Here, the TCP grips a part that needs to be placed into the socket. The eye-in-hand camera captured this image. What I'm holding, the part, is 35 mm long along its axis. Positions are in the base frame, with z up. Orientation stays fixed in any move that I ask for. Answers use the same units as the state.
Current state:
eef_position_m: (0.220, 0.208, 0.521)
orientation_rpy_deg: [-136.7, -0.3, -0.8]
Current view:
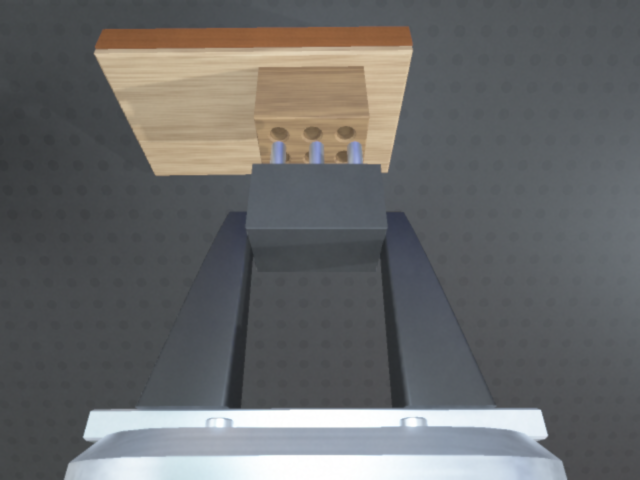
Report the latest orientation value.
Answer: [-136.7, -0.3, -0.8]

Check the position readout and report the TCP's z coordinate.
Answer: 0.521 m

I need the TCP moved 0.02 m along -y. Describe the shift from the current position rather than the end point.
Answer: (0.000, -0.020, 0.000)
